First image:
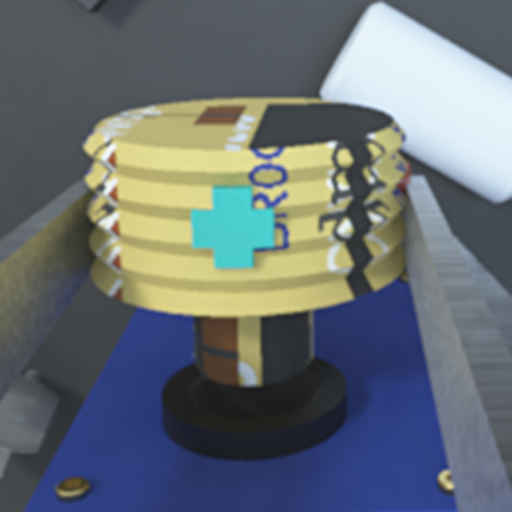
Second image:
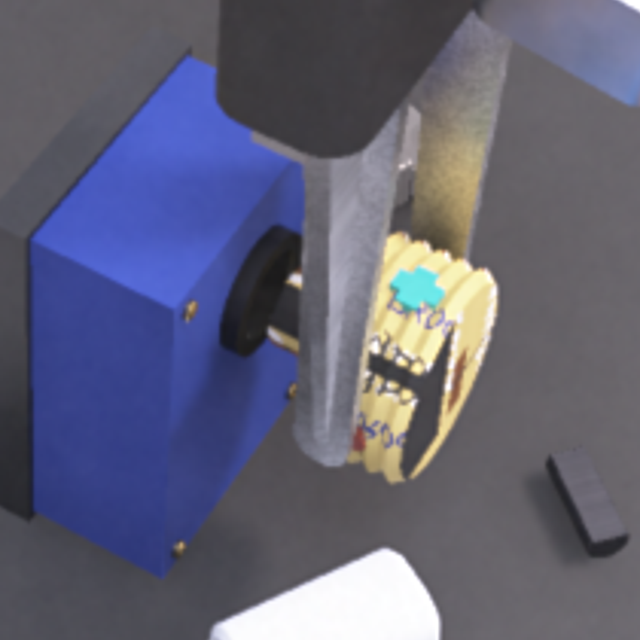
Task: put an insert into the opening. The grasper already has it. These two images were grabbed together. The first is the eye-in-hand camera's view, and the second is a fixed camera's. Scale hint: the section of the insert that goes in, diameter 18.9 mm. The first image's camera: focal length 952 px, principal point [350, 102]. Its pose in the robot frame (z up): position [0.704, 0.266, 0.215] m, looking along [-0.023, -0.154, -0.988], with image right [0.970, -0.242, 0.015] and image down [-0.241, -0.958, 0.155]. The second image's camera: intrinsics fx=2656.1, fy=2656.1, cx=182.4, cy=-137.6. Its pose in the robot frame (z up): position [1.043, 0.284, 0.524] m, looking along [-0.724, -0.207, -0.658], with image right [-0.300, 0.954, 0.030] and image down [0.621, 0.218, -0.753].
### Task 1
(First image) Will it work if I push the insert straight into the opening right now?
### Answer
Yes. It's lined up and straight, so push it straight in.
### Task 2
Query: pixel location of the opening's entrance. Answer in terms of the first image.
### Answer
[254, 386]
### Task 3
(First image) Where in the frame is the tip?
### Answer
[254, 360]
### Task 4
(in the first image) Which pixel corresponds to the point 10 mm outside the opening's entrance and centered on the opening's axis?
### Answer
[253, 327]
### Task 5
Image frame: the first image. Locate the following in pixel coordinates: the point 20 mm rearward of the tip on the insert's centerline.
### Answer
[251, 240]
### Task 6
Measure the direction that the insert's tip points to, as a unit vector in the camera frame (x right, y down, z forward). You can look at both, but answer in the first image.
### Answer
[0.01, 0.99, 0.16]
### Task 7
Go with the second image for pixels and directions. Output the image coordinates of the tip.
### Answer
[288, 303]
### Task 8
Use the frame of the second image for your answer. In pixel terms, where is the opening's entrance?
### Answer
[270, 295]
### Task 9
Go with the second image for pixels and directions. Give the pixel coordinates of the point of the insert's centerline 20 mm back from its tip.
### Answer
[369, 342]
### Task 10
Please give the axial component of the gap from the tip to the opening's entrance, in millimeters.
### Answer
4.5
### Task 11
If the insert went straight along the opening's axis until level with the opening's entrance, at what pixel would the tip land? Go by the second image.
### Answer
[270, 295]
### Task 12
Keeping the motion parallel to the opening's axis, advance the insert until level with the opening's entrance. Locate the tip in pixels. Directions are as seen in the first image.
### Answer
[254, 386]
